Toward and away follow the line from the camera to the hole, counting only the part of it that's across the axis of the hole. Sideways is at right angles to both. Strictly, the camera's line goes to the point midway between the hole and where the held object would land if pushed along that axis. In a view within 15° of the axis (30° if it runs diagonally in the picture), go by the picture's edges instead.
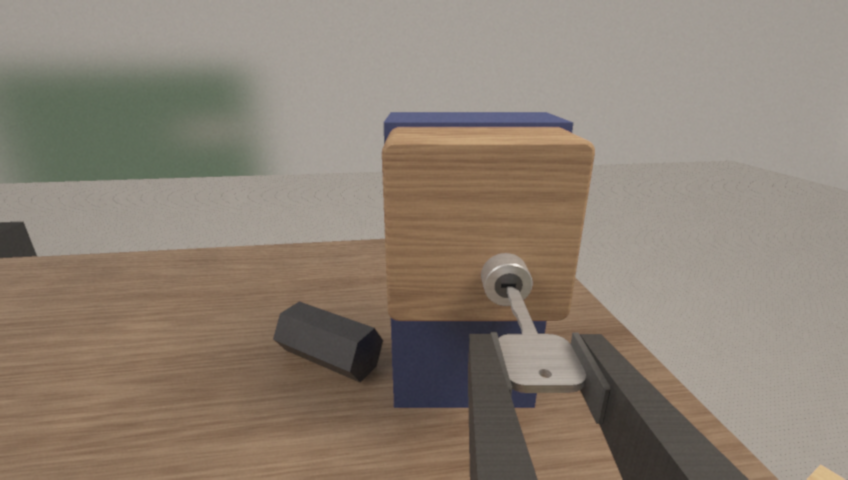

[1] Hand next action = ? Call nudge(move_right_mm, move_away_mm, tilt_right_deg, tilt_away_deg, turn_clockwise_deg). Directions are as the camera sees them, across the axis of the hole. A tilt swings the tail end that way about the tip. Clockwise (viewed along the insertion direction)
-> nudge(0.1, -0.1, 0, 0, 0)
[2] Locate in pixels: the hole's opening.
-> (508, 285)
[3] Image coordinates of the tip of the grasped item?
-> (509, 289)
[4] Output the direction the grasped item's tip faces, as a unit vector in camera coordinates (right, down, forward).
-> [-0.01, -0.39, 0.92]
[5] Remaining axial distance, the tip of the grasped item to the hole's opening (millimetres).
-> 3.2 mm
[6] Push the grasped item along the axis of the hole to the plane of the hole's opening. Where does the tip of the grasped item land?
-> (508, 286)
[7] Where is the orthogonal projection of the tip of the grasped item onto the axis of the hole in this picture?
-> (509, 289)
